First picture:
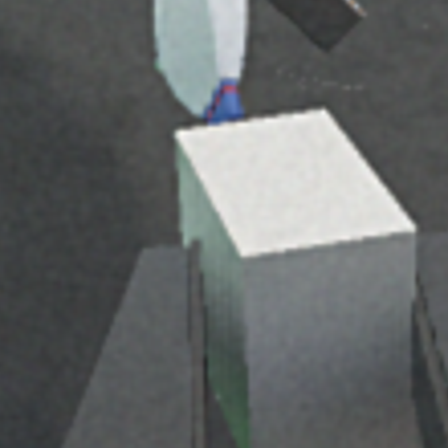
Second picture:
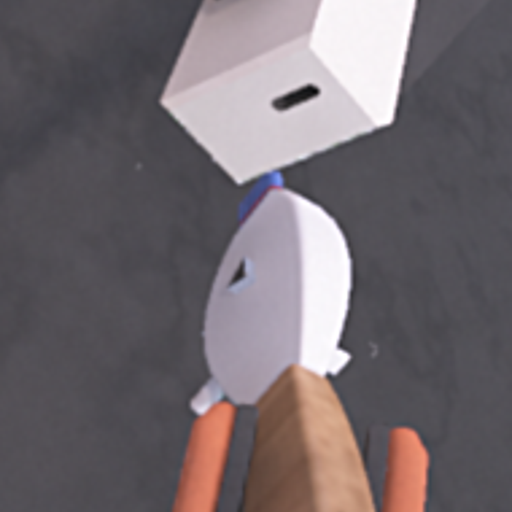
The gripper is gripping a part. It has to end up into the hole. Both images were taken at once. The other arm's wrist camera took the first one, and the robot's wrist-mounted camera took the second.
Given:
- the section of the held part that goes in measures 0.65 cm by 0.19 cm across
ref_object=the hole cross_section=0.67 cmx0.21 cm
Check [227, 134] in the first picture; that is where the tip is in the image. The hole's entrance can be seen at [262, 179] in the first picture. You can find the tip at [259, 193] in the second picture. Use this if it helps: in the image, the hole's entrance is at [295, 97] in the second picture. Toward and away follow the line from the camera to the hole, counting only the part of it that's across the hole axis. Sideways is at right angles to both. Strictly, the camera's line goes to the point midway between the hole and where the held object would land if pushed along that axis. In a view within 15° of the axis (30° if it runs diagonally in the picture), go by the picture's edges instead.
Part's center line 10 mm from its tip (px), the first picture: [212, 69]
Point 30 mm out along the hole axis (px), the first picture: [197, 72]
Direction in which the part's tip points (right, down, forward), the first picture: [0.13, 0.74, -0.66]
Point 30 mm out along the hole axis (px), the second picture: [235, 299]
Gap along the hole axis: 14.7 mm
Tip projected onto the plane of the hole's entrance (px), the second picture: [286, 102]
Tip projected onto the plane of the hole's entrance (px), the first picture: [262, 191]

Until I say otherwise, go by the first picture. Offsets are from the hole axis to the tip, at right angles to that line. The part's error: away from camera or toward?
Away from the camera.

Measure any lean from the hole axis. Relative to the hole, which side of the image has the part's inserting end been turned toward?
Left

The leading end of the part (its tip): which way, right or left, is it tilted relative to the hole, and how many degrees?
Left, 14°

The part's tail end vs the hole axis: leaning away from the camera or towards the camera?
Towards

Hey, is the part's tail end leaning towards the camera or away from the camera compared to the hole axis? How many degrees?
20 degrees towards

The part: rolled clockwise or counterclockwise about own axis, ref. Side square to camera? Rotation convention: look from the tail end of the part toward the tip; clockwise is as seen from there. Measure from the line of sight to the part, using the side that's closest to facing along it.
Counterclockwise

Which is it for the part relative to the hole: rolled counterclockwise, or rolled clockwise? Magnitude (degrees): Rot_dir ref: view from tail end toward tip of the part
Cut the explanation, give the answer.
18 degrees counterclockwise
